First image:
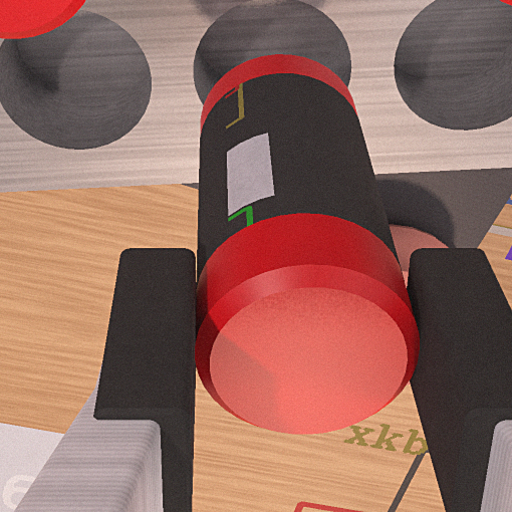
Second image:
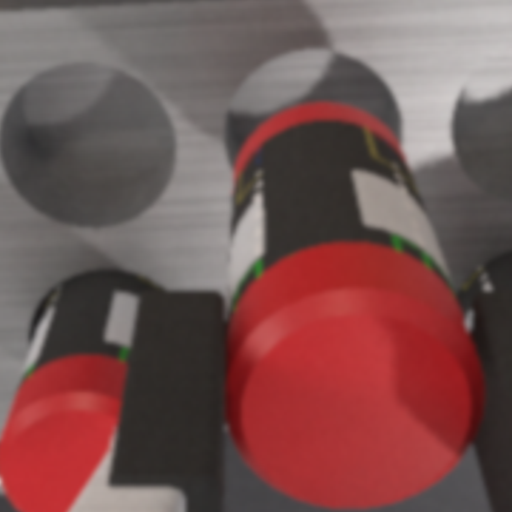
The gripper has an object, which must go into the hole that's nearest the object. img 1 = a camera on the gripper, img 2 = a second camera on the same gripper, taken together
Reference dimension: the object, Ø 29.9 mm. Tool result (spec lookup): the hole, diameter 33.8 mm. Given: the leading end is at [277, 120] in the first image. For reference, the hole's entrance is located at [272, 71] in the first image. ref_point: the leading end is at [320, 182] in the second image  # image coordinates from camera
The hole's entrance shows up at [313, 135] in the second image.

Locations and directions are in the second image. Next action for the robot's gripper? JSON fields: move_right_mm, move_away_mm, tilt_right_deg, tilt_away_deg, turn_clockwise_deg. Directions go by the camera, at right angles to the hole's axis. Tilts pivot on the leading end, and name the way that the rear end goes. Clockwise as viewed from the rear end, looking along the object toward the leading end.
{"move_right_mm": 0.0, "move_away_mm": -0.1, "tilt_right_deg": 0, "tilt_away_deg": 0, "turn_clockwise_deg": 0}
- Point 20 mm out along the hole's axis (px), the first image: [277, 116]
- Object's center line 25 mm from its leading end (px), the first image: [286, 192]
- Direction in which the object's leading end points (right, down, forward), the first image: [0.00, -0.49, 0.87]
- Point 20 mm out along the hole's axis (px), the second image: [319, 177]
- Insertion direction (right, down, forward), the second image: [0.00, -0.37, 0.93]
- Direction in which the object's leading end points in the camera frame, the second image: [0.00, -0.37, 0.93]
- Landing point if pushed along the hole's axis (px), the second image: [313, 136]
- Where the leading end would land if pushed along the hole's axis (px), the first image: [271, 71]
